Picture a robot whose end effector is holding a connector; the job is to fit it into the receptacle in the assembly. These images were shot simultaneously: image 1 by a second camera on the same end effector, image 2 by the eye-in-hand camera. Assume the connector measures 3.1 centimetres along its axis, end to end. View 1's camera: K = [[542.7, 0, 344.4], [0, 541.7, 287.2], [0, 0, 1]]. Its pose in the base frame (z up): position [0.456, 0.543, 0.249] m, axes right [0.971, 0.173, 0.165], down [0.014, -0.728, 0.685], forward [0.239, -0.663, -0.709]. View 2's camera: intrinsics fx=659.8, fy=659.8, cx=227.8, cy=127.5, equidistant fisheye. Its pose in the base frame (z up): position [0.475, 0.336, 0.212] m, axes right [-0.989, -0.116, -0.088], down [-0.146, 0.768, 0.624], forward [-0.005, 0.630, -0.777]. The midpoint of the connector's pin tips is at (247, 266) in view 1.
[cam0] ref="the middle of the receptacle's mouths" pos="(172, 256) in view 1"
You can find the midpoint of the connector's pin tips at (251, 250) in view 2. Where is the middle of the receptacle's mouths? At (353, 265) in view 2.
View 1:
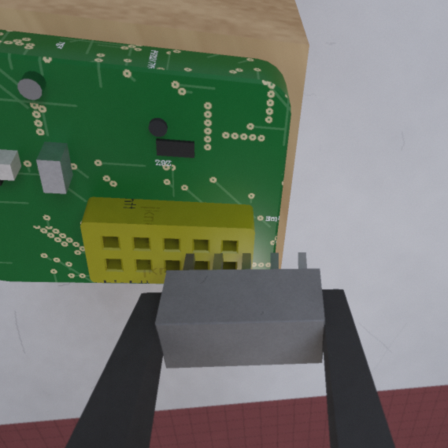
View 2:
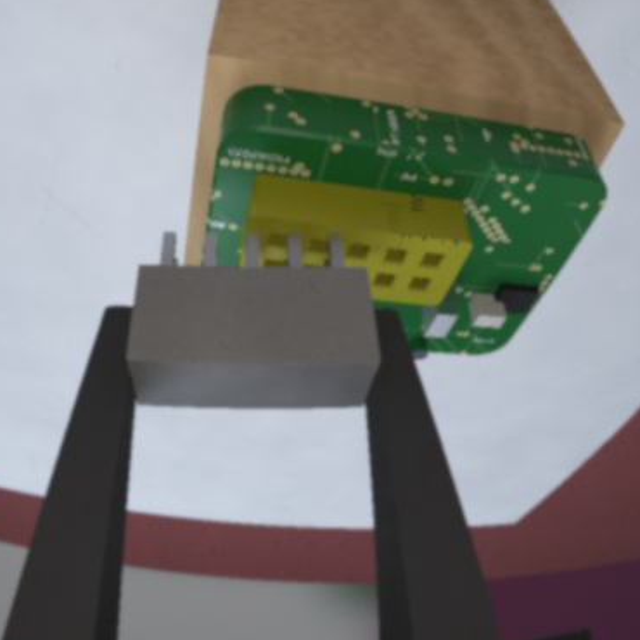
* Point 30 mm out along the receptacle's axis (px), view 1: (164, 334)
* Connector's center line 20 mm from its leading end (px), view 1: (245, 314)
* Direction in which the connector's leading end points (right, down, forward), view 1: [-0.10, -0.68, 0.73]
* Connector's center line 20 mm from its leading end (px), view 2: (252, 334)
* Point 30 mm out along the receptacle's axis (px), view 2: (358, 393)
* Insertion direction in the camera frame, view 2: [0.09, -0.62, 0.78]
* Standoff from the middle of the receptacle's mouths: 1 mm
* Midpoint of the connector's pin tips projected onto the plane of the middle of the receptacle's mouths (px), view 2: (252, 245)
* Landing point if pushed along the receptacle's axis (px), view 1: (247, 263)
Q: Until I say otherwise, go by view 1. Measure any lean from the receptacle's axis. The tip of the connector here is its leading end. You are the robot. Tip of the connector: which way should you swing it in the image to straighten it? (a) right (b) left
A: b
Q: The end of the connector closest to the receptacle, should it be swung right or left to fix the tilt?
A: It should be swung left.
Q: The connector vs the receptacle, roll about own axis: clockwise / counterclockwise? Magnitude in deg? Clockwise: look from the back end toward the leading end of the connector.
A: 6 deg counterclockwise
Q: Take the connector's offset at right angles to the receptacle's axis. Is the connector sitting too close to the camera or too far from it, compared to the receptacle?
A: Too far
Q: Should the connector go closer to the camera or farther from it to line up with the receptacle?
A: Closer
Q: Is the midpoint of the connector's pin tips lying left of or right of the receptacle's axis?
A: Right
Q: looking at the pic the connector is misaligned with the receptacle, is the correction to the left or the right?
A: to the left
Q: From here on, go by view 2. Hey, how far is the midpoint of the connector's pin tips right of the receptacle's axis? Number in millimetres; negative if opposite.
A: -21
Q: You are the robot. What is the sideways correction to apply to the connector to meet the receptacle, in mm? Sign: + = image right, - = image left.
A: +21 mm
